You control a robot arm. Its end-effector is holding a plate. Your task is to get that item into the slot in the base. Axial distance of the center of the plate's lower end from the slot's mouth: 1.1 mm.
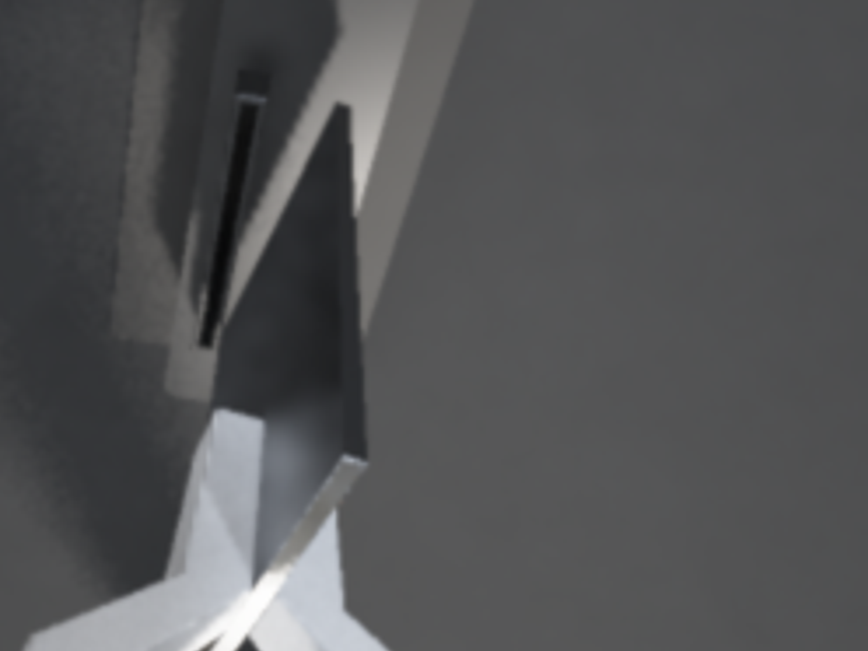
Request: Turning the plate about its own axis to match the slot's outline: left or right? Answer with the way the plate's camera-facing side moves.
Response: Left

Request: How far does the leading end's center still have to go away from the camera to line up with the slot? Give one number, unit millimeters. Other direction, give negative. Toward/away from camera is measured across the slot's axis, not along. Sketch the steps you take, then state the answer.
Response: Leading end at (279,230), slot at (225,238)
Gap along the axis ≈ 1.1 mm
Pushed straight in, it lands at (279,227)
Its miss has a component of 16.1 px closer to the camera
Scale that way ≈ 3.56 px/mm
Offset = 16.1 / 3.56 = 4.5 mm
So: 4.5
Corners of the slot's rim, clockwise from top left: (240,101), (259,105), (212,349), (197,347)
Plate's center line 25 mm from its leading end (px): (273,316)
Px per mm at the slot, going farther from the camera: 3.5
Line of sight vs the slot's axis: 41°
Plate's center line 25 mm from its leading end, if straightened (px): (273,316)
